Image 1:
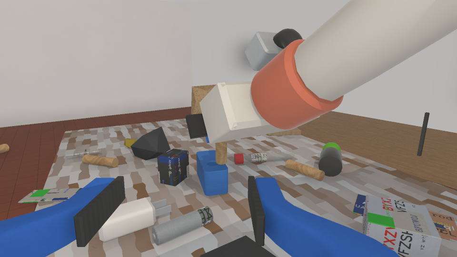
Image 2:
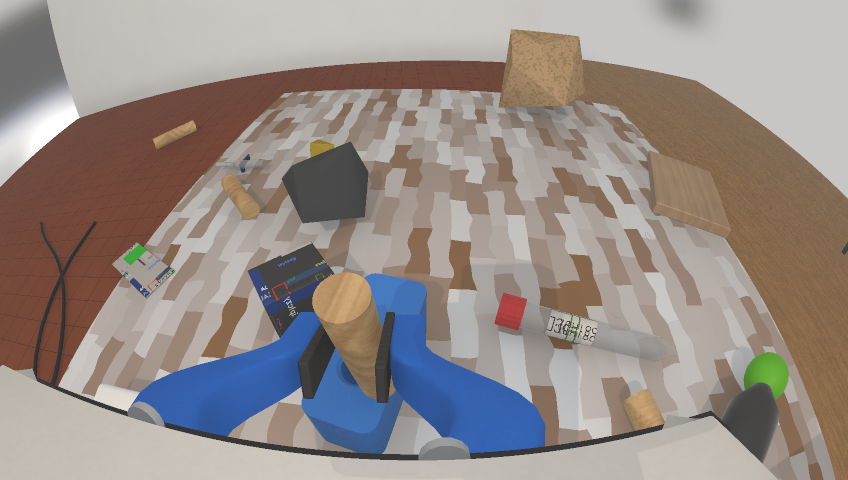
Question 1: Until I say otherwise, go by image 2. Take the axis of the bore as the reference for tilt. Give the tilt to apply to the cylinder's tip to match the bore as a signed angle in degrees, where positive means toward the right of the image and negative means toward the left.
-5°
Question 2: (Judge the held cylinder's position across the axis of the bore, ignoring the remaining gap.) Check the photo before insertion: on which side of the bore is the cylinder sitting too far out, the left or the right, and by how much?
The right, 5.2 mm
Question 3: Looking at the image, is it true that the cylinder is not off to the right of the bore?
No
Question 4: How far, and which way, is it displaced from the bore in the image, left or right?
5.2 mm right
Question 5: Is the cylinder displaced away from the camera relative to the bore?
No
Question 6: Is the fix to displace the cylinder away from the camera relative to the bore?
Yes
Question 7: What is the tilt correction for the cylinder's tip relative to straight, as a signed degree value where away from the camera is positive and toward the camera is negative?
-5°
